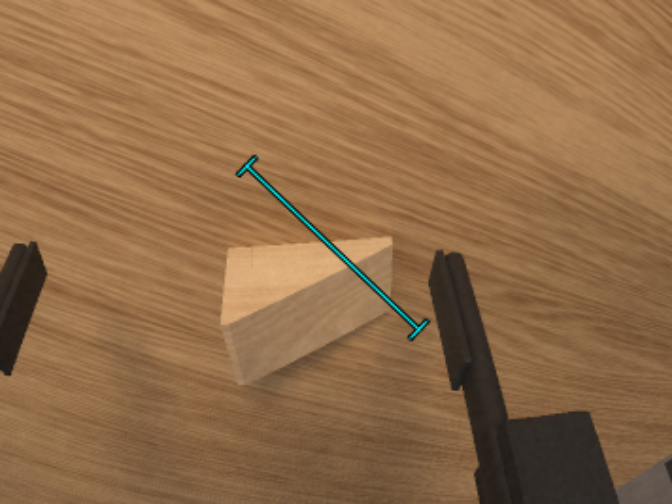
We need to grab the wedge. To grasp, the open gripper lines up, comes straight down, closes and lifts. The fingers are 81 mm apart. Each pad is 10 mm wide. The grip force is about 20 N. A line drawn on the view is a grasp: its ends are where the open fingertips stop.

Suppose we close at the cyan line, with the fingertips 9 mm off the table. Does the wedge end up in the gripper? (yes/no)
no
